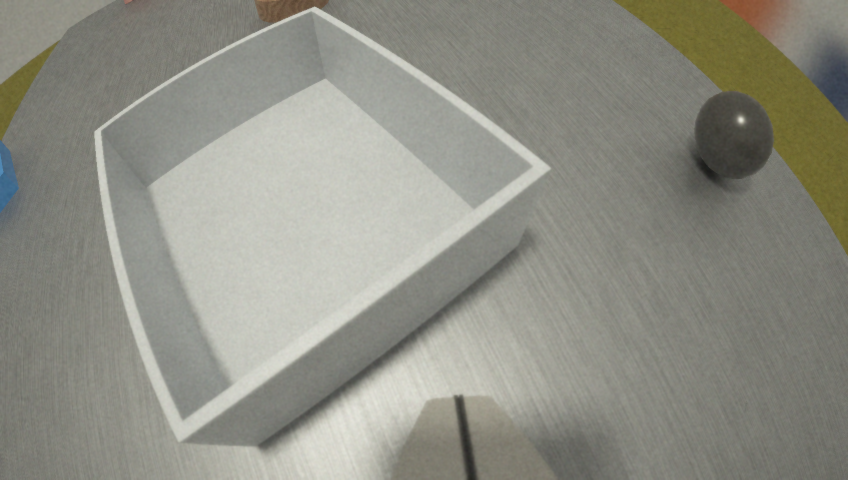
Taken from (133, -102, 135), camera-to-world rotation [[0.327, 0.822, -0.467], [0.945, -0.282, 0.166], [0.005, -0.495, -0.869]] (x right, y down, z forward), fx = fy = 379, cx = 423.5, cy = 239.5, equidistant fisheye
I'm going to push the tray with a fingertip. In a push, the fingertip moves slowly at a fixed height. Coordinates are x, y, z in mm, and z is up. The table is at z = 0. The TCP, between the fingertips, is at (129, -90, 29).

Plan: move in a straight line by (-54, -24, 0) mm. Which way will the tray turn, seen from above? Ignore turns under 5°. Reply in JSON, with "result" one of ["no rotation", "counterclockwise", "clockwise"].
{"result": "no rotation"}
